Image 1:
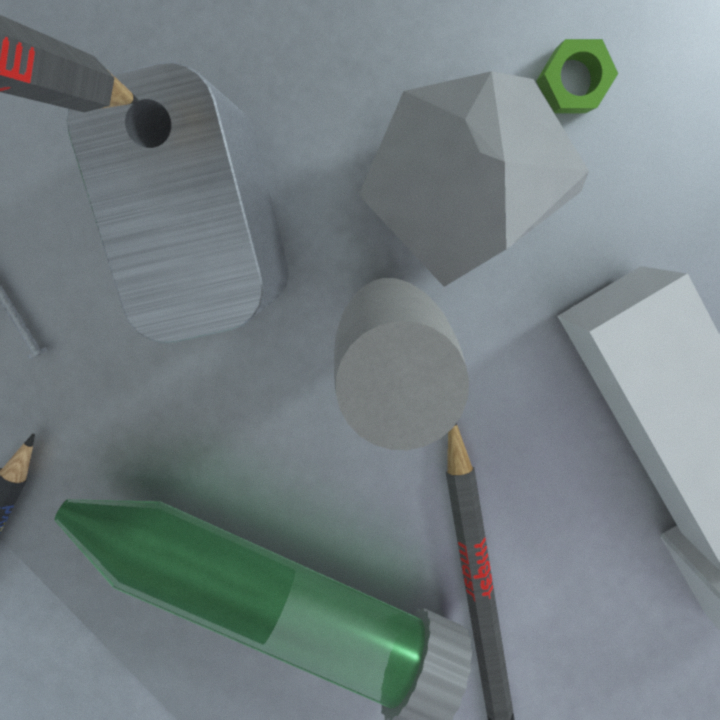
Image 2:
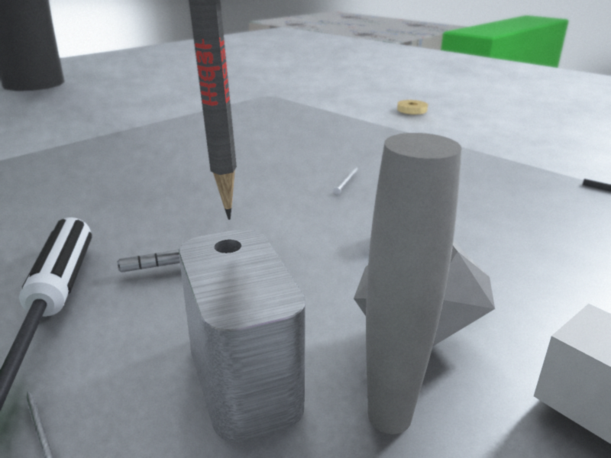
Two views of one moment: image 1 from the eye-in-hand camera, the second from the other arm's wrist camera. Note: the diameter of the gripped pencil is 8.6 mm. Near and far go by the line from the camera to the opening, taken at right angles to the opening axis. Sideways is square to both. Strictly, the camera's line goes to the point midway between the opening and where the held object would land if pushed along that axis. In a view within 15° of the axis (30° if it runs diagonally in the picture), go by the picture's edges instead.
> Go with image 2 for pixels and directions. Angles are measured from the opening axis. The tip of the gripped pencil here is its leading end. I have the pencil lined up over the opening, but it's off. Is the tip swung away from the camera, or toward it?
Away from the camera.
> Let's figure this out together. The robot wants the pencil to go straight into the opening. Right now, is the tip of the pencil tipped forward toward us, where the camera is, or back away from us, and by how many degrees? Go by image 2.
Back away from us, 3 degrees.
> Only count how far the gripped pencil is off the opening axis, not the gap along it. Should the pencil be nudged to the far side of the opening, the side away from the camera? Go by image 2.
No
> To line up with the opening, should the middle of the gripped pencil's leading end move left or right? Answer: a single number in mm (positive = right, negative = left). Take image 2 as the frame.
-1.1
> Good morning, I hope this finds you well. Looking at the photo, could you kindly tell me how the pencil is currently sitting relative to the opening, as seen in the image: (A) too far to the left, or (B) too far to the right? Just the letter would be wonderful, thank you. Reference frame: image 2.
B
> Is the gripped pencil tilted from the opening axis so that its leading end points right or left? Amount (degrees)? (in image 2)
Right, 2°
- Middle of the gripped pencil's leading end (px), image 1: (136, 100)
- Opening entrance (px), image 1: (148, 123)
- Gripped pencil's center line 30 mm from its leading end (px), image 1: (51, 71)
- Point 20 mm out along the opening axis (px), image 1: (107, 105)
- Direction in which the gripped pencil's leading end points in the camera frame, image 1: [0.04, -0.27, 0.96]
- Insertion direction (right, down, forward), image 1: [0.00, -0.21, 0.98]
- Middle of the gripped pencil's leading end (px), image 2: (229, 219)
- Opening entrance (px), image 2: (227, 246)
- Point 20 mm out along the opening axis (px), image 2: (224, 193)
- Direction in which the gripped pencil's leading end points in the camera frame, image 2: [0.02, 0.85, 0.53]
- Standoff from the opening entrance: 9.0 mm
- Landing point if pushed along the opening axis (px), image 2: (230, 241)
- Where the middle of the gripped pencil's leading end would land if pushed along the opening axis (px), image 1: (152, 109)
